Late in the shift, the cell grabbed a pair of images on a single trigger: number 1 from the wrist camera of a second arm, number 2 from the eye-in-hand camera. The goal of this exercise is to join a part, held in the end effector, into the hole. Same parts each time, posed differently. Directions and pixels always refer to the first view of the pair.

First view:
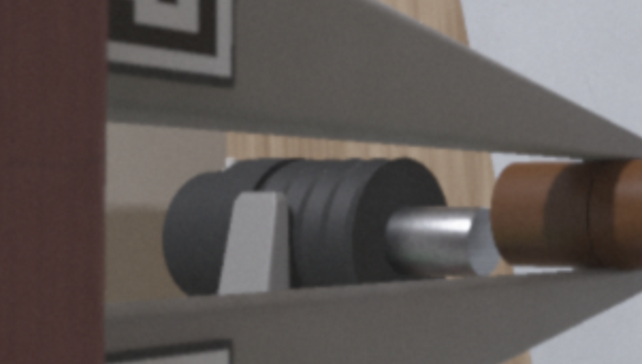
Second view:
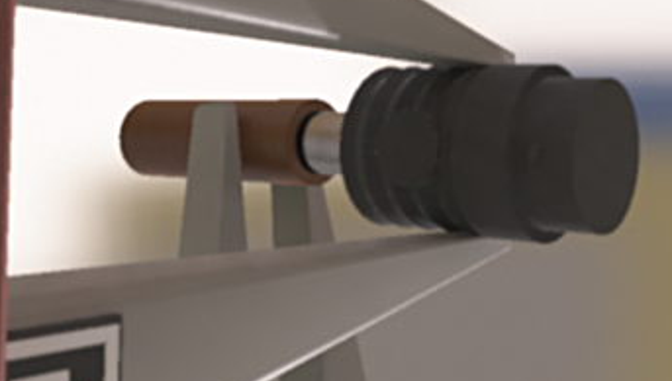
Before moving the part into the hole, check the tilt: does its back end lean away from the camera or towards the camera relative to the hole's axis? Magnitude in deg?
1 degree towards

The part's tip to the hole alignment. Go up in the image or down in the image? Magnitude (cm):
0.5 cm up

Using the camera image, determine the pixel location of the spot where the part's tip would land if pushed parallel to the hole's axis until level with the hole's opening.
[517, 242]

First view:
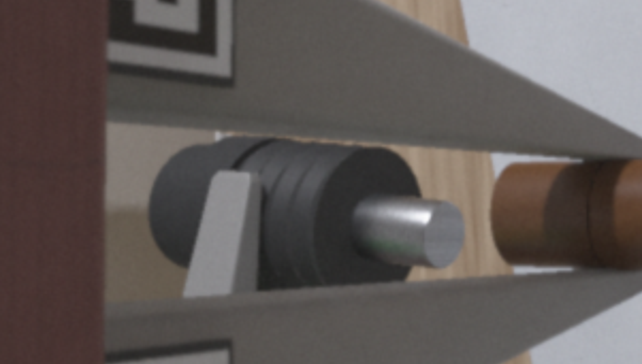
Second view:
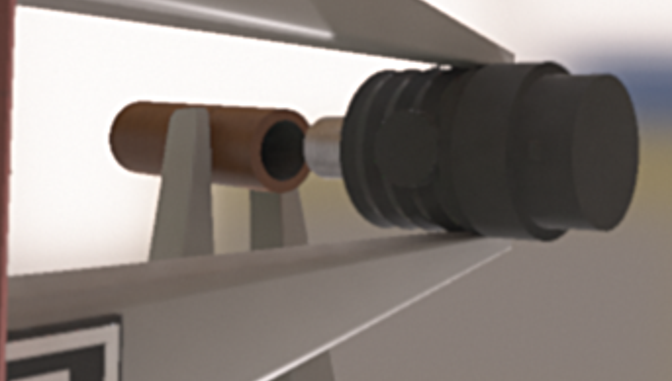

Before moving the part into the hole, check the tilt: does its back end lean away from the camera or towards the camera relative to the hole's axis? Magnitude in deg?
3 degrees away

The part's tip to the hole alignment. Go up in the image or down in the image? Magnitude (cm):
0.4 cm up

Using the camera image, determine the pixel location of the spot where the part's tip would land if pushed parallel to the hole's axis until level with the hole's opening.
[522, 236]

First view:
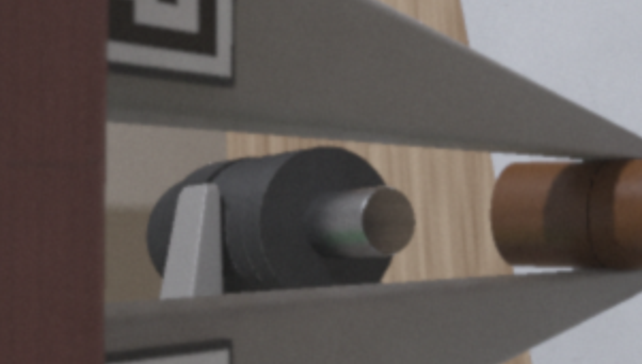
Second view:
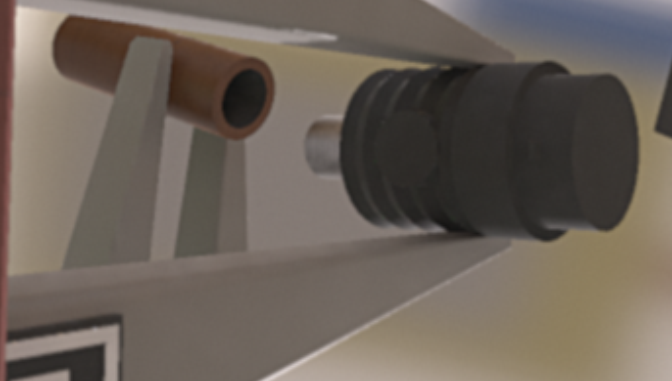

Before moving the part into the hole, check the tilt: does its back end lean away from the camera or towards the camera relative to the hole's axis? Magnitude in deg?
15 degrees away

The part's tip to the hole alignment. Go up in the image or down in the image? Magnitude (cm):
0.1 cm up

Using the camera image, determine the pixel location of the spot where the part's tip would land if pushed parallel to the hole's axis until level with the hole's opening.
[506, 221]
